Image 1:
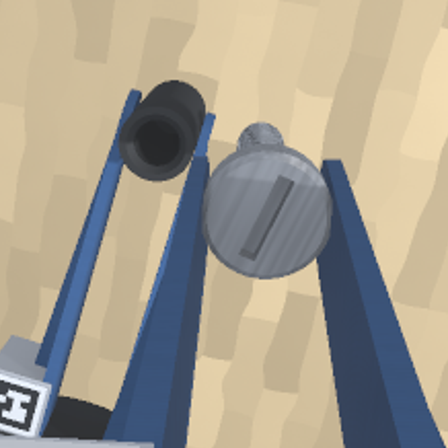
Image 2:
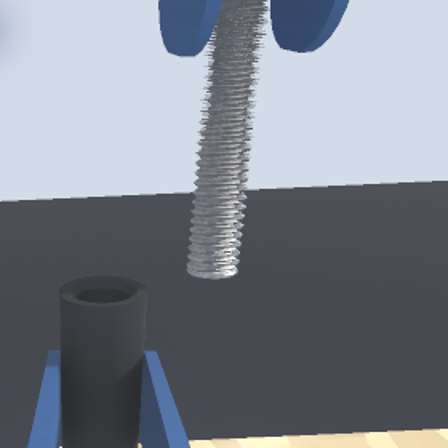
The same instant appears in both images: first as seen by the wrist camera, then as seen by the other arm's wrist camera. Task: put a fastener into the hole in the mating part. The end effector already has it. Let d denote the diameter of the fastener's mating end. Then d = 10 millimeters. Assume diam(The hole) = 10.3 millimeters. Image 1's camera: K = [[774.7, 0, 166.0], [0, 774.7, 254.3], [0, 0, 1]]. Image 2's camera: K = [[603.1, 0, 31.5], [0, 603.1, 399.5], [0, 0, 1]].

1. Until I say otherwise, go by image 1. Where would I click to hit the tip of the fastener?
(260, 144)
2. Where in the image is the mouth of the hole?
(156, 144)
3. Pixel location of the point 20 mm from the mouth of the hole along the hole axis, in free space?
(143, 167)
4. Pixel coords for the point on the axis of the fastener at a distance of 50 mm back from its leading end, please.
(265, 202)
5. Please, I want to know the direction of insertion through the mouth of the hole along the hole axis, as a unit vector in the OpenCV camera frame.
[0.11, -0.35, 0.93]
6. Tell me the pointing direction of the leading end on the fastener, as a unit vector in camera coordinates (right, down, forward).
[0.10, -0.31, 0.94]
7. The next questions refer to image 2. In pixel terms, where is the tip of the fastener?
(211, 272)
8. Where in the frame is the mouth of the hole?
(102, 290)
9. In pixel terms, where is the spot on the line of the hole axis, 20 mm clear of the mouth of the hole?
(104, 180)
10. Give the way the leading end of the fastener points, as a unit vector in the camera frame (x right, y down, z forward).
[0.04, 0.88, 0.46]
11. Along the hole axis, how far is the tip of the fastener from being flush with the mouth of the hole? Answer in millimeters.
1 mm
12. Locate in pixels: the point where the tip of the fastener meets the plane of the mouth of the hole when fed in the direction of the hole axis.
(211, 276)
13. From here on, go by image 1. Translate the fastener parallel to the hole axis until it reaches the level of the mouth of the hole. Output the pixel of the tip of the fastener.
(260, 143)
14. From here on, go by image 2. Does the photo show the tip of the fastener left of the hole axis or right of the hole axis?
Right
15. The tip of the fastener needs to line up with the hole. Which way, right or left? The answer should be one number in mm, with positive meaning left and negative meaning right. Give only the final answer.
+20
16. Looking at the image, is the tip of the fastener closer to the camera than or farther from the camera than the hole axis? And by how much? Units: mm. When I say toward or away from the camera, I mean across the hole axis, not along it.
Farther, 10 mm
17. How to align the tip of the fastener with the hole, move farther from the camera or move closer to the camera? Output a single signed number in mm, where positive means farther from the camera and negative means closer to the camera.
-10
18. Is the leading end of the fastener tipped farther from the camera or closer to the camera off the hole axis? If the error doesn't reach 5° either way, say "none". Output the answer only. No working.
none
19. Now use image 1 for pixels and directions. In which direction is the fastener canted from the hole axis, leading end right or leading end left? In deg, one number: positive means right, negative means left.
-1
